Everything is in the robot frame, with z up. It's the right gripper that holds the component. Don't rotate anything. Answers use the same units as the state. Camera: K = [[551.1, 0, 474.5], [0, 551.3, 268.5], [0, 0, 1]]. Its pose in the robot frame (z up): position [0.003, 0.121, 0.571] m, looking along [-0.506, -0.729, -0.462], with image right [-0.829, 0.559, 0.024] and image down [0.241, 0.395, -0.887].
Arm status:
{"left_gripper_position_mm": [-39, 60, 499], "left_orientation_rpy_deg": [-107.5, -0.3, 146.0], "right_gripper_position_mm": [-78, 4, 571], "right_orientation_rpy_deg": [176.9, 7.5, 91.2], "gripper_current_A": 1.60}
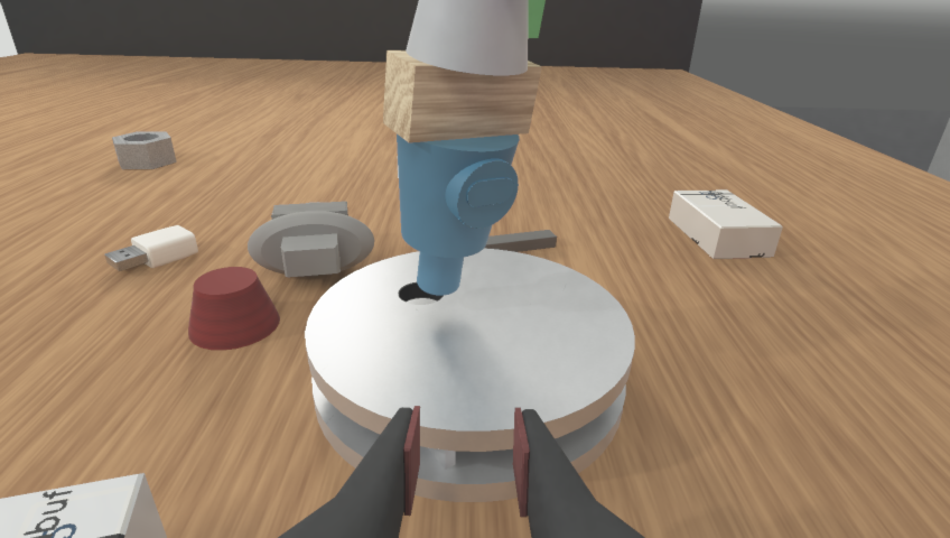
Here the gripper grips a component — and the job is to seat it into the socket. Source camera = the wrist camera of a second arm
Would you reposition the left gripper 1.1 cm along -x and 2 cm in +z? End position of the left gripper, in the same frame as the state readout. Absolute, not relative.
[-50, 60, 519]

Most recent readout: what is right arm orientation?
[176.9, 7.5, 91.2]
